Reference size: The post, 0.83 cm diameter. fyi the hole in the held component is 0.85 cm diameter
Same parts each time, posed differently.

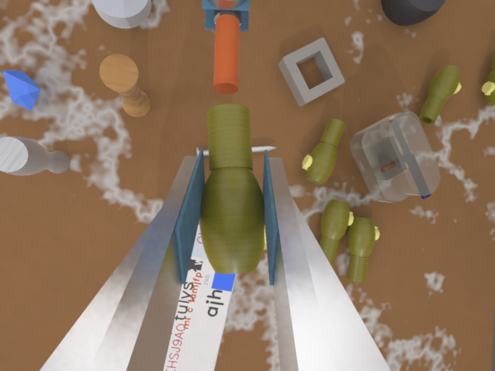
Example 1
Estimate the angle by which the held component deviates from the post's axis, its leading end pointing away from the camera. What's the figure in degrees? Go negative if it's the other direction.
-1.1
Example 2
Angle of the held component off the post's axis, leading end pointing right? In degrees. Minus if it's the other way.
-3.8
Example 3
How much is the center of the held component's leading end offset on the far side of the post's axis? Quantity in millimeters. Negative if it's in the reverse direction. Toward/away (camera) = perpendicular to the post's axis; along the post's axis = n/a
-2.4
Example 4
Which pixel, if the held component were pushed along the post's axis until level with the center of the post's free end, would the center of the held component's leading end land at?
(229, 85)
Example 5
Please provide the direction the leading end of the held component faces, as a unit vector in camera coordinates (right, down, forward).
[-0.05, -0.99, 0.14]
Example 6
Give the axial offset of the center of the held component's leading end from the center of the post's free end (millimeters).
8.9 mm

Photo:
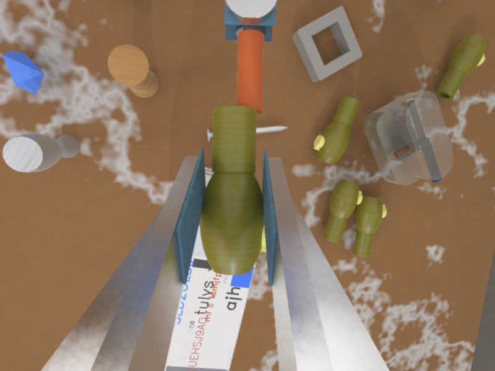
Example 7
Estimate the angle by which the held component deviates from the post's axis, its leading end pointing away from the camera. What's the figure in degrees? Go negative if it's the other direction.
0.0
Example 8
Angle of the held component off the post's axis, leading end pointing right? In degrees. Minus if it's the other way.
0.0
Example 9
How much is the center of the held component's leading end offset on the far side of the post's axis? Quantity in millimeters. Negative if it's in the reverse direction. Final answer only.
-2.6
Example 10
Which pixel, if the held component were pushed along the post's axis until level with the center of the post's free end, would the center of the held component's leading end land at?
(234, 109)
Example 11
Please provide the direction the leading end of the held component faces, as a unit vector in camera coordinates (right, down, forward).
[0.02, -1.00, -0.01]
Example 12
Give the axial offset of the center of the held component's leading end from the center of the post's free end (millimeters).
0.1 mm

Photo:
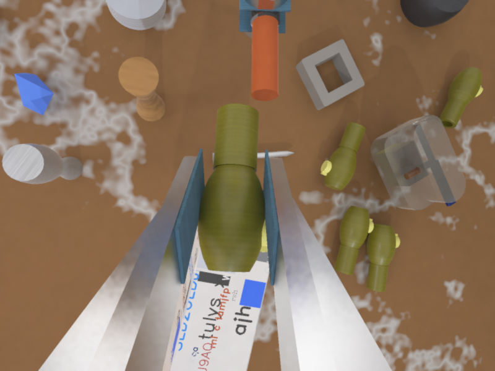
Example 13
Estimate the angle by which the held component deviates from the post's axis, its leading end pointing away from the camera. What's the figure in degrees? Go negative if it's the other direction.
+3.2
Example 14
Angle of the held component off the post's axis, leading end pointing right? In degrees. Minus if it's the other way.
+1.8
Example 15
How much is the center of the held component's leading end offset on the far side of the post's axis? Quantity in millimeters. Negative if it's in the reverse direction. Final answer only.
+5.8
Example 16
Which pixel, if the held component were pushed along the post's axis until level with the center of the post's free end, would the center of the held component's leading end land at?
(238, 103)
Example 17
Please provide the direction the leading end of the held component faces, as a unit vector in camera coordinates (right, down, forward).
[0.05, -0.97, 0.22]
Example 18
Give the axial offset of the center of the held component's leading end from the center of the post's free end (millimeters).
3.4 mm

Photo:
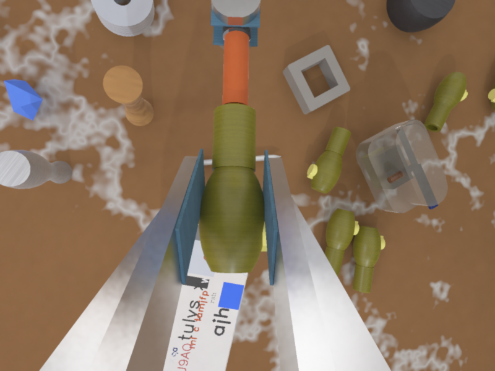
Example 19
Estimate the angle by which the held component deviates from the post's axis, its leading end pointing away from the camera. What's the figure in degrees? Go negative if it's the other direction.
0.0
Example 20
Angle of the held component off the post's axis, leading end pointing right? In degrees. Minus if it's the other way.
0.0
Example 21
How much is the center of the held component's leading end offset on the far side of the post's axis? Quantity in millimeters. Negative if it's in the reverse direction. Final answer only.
0.0
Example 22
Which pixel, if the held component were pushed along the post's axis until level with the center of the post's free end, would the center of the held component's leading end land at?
(235, 107)
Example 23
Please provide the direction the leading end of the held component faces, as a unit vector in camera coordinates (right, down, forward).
[0.02, -0.99, 0.16]
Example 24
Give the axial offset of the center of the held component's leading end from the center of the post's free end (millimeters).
1.5 mm

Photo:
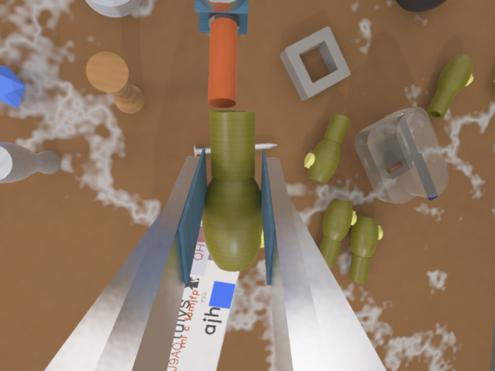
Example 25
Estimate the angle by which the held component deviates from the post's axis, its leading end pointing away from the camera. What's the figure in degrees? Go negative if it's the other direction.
-20.9
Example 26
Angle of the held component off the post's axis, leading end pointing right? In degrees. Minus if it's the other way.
-2.1
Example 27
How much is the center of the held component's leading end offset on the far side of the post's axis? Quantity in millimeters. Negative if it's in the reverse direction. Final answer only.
-0.4
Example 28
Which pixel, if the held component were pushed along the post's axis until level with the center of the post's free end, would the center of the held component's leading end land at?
(232, 103)
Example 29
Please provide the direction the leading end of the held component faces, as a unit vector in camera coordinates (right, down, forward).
[0.00, -0.97, -0.26]
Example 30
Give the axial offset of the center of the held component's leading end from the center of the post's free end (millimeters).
2.5 mm

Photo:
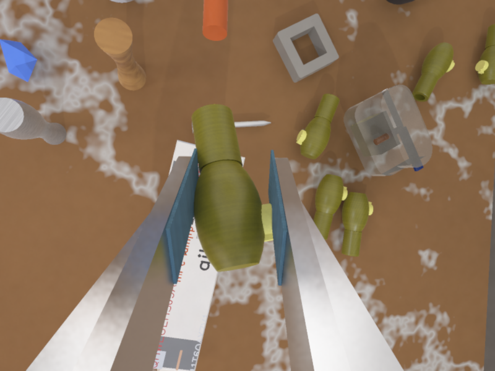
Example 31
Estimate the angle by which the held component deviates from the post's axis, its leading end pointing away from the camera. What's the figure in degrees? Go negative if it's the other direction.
+11.0
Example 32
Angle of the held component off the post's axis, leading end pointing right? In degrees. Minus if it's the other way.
-10.1
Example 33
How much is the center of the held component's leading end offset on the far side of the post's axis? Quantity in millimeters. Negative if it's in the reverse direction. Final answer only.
+1.9
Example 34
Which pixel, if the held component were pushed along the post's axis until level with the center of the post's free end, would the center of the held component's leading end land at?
(214, 36)
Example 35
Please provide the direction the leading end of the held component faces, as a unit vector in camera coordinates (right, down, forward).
[-0.18, -0.93, 0.32]
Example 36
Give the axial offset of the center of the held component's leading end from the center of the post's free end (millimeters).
28.5 mm

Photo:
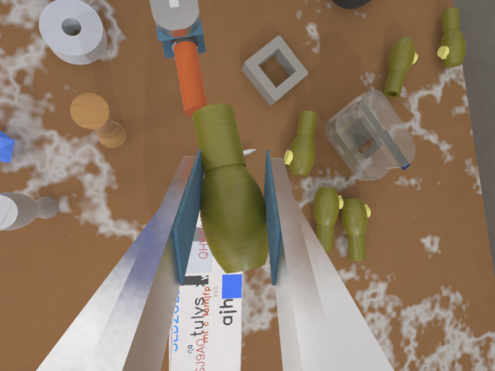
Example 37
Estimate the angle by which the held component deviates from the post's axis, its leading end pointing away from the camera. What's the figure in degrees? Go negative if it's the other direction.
+0.3
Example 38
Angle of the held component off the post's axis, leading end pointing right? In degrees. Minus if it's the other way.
-1.2
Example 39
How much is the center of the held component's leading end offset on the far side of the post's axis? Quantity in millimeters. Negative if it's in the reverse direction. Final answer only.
-8.3
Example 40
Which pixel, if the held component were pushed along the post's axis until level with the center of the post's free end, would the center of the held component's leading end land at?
(210, 98)
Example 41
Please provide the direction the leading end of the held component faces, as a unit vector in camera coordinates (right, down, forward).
[-0.21, -0.96, 0.16]
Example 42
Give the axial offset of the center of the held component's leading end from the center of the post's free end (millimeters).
5.1 mm

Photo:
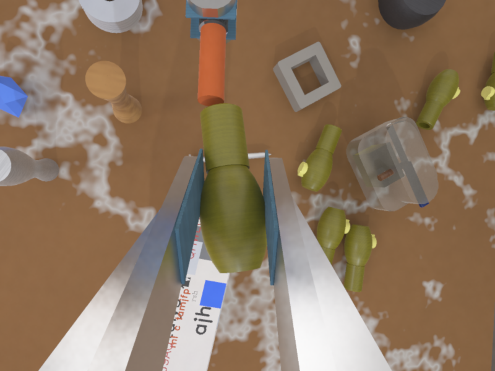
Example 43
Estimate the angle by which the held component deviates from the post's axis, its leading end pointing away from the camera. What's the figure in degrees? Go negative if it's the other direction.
+2.1
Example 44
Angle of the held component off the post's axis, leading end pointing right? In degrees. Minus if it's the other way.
-8.0
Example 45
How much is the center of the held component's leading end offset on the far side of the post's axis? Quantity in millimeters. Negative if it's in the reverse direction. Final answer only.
+2.3
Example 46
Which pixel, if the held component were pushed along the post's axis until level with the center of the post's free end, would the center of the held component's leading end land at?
(221, 104)
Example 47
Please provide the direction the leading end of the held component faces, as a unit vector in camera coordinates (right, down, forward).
[-0.13, -0.98, 0.18]
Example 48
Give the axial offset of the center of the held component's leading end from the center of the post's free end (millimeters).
2.6 mm
